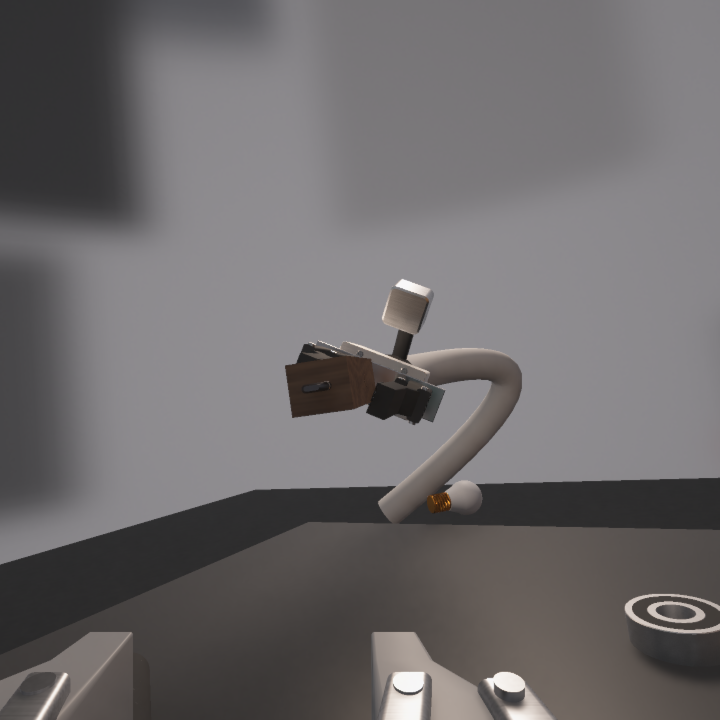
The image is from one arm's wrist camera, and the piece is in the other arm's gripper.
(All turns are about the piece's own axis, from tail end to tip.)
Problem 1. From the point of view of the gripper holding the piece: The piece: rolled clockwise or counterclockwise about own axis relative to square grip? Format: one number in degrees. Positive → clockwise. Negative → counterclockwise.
+30
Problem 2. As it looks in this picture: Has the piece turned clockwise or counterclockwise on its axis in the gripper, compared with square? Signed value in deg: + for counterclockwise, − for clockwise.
+30
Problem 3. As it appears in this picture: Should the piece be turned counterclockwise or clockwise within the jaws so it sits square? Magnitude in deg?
30° clockwise
